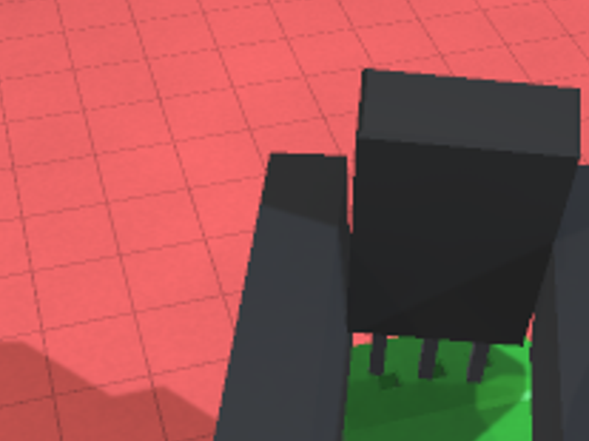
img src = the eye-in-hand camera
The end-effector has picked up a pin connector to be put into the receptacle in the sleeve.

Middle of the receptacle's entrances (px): (435, 369)
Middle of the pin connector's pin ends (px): (425, 372)
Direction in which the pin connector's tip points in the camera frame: [-0.09, 0.50, 0.86]

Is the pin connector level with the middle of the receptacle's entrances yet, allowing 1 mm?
Yes
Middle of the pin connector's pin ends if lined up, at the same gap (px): (435, 364)
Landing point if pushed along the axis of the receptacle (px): (425, 377)

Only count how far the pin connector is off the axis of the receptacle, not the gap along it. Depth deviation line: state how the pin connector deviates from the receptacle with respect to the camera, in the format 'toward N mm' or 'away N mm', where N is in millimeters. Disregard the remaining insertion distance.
toward 0.9 mm

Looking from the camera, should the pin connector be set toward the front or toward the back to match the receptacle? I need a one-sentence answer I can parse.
It should be set toward the back.

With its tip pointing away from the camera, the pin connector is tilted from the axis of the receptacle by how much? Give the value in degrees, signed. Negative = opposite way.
17.1

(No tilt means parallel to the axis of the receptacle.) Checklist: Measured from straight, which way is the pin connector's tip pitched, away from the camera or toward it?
The tip is pitched 17.1° away from the camera.

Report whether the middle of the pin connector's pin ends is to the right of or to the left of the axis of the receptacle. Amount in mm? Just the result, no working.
Left, 0.7 mm

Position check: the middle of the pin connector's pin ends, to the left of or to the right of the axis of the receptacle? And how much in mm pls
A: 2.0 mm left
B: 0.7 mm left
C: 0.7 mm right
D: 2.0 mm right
B

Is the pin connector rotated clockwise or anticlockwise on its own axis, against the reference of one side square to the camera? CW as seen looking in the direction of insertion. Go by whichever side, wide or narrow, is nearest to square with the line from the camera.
Anticlockwise

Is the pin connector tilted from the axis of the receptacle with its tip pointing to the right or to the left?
Left

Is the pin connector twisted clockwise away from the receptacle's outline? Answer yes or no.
Yes

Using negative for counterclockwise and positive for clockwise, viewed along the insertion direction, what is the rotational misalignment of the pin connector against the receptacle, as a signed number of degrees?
+20.2°
